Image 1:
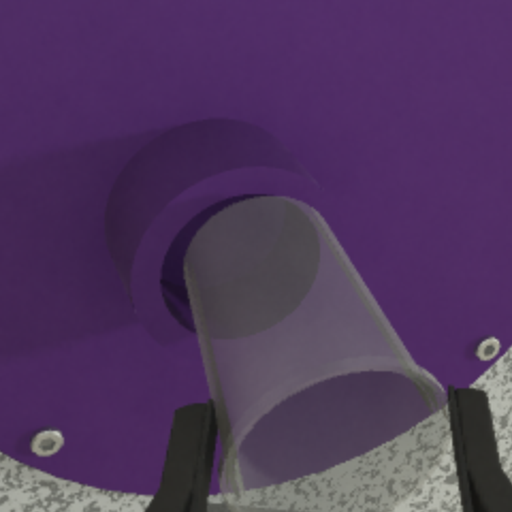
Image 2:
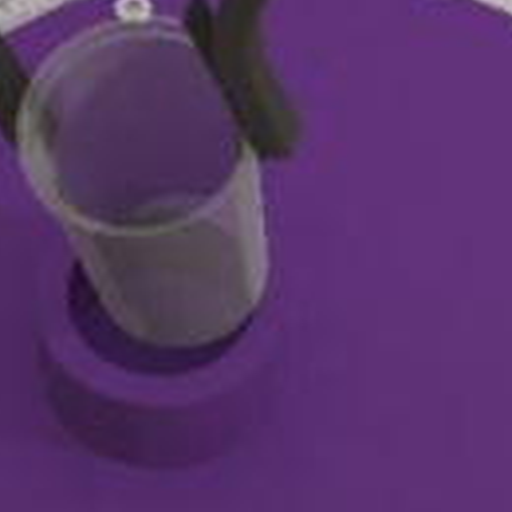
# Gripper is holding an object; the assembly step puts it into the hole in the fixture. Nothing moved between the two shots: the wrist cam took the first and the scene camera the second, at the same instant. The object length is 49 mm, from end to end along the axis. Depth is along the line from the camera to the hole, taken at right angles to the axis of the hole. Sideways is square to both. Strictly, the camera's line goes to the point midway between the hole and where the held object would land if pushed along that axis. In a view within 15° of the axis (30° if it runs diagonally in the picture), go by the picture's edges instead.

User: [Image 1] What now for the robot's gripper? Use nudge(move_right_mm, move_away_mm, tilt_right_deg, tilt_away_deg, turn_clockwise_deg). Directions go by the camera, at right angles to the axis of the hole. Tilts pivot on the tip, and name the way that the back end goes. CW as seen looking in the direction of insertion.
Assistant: nudge(-3.5, 2.3, 7, -5, 0)

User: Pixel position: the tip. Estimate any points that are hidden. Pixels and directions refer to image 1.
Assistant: (259, 258)

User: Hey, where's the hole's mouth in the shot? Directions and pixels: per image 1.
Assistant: (242, 268)

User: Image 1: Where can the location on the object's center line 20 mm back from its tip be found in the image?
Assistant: (288, 329)

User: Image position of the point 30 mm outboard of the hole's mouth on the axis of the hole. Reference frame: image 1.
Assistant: (299, 358)

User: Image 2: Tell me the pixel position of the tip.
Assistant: (181, 268)

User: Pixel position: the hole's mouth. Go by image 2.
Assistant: (161, 292)

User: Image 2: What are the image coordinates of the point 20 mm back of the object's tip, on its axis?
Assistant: (165, 213)

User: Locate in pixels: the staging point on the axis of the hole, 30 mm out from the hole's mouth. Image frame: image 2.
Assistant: (158, 193)

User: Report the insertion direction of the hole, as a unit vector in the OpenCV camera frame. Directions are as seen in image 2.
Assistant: [0.02, 0.42, 0.91]

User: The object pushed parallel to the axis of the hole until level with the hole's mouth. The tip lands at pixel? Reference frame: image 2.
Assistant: (182, 279)

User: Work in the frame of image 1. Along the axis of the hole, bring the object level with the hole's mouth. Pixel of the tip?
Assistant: (253, 249)

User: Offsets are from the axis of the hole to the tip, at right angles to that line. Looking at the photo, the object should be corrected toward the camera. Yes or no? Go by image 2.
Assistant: Yes

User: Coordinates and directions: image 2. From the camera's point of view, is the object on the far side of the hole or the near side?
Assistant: The far side
